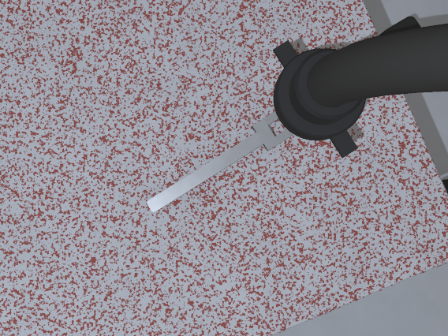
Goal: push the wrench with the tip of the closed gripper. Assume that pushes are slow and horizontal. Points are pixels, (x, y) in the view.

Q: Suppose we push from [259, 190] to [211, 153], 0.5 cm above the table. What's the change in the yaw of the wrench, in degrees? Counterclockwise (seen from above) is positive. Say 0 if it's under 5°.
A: 0
